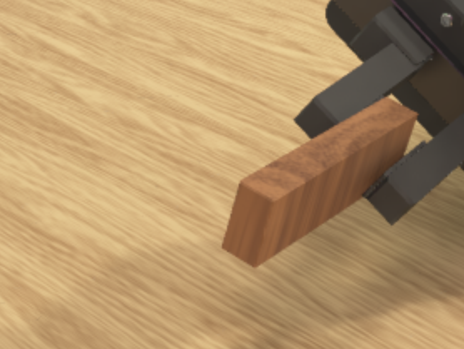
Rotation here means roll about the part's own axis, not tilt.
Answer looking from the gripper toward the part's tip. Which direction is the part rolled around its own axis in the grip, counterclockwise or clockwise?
Clockwise
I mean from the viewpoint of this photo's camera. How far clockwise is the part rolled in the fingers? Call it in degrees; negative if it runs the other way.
-23
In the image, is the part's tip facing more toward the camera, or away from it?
Toward
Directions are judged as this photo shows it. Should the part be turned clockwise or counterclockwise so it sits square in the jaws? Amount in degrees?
23° clockwise
